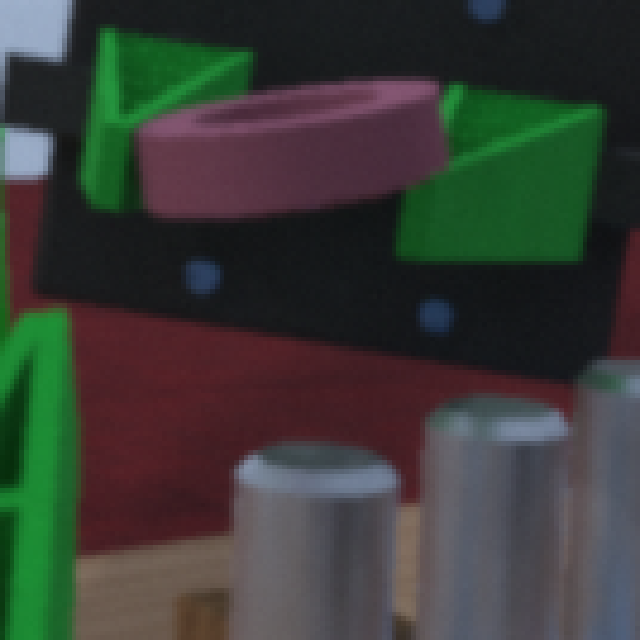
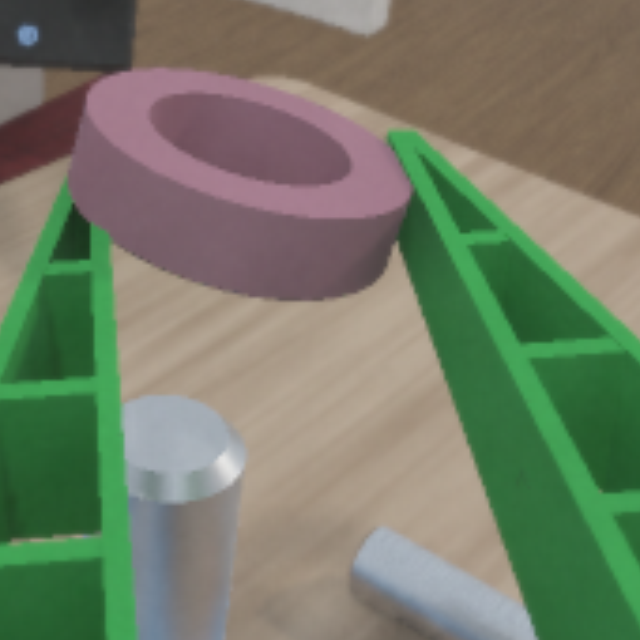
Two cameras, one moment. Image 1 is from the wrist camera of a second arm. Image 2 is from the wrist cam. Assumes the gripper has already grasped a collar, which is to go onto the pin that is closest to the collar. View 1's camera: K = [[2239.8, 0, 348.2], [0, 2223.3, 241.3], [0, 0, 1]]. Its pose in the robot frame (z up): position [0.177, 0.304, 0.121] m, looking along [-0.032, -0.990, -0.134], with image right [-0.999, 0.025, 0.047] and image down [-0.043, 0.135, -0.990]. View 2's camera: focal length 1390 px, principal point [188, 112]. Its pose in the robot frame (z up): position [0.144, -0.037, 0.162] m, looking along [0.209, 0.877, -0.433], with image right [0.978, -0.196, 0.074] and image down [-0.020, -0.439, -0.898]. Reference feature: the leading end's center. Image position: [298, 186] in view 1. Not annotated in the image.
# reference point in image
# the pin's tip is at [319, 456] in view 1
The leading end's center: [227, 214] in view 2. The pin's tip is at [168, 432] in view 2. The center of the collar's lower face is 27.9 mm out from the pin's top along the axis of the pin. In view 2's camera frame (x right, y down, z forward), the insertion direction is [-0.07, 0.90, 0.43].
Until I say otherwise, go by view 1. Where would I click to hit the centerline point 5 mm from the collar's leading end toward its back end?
[291, 139]
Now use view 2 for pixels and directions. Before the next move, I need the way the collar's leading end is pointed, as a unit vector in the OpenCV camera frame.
[-0.25, 0.90, 0.35]
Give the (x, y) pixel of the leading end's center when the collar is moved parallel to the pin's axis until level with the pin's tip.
[204, 446]
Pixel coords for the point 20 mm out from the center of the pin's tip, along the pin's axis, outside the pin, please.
[181, 271]
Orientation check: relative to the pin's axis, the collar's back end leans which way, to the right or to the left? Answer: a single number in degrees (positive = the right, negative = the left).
10
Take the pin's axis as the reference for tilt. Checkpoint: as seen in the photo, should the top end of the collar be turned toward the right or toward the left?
left
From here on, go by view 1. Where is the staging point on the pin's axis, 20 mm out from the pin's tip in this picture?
[327, 267]
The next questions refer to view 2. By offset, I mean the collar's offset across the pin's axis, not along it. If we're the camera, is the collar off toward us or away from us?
toward us
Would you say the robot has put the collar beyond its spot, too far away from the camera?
No
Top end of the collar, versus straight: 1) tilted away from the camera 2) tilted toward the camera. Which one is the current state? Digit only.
1
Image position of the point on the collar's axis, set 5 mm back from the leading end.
[241, 168]
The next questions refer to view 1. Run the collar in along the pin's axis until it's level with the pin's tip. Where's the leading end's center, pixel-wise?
[286, 449]
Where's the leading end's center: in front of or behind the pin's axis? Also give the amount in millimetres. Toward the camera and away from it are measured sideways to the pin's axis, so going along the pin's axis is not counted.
2.6 mm behind
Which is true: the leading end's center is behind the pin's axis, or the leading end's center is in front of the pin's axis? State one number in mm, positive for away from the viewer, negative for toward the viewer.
2.6
